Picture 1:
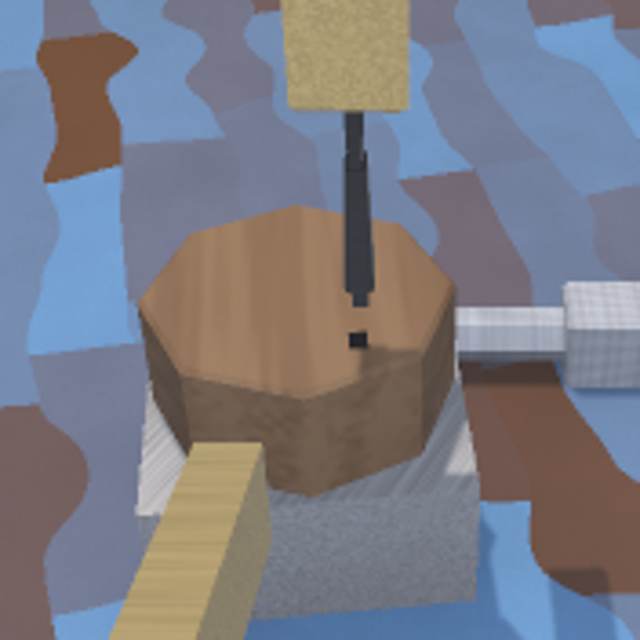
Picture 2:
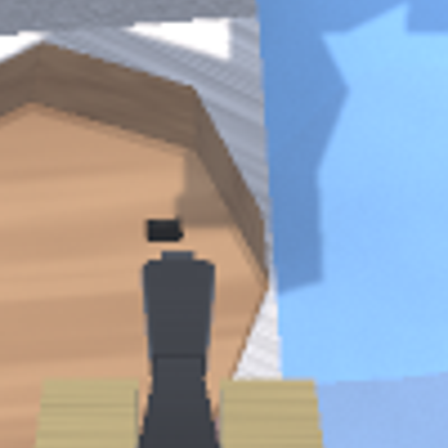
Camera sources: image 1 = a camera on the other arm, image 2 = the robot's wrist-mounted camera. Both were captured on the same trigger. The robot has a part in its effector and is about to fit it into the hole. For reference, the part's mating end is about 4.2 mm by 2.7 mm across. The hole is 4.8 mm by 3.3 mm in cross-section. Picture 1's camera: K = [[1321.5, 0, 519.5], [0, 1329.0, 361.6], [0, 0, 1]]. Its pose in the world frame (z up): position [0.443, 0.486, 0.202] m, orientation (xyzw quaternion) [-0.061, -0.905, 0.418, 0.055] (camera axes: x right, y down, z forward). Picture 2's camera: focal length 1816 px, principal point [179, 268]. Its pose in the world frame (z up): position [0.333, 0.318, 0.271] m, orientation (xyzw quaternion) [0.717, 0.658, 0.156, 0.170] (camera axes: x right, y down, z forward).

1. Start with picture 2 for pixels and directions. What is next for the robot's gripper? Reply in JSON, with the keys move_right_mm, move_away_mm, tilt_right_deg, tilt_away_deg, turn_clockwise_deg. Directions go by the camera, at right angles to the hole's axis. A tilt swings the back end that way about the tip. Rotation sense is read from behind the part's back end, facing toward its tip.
{"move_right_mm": -1.9, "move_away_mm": 0.8, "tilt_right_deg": 0, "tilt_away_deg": 0, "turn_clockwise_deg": -5}
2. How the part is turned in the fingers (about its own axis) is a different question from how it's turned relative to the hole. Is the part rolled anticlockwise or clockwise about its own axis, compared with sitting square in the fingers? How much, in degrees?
Unclear from this view: somewhere between 28° clockwise and 7° anticlockwise. I'd look again from closer, or from another side.
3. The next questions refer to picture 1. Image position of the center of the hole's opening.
[358, 340]
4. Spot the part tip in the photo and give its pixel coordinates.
[360, 299]
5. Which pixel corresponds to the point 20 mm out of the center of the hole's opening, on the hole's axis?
[354, 246]
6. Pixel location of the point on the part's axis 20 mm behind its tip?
[357, 198]
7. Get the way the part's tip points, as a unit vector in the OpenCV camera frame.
[-0.05, 0.76, 0.64]
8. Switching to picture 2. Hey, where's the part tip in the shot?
[178, 261]
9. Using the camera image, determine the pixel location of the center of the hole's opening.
[164, 230]
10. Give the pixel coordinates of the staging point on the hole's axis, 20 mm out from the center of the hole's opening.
[162, 301]
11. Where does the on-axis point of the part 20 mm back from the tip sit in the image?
[178, 337]
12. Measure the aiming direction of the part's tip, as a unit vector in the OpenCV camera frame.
[0.00, -0.45, 0.89]
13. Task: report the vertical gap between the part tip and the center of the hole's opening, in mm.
10.6
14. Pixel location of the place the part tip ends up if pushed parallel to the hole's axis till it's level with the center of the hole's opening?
[178, 225]
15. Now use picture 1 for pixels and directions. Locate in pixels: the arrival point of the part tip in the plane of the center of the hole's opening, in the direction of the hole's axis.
[362, 347]
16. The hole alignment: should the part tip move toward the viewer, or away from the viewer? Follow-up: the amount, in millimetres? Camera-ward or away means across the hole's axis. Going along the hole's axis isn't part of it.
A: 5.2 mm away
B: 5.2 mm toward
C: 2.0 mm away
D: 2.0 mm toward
C
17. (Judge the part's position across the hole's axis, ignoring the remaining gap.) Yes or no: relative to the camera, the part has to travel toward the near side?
No
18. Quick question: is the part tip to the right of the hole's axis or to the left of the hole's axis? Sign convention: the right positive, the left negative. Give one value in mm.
0.7
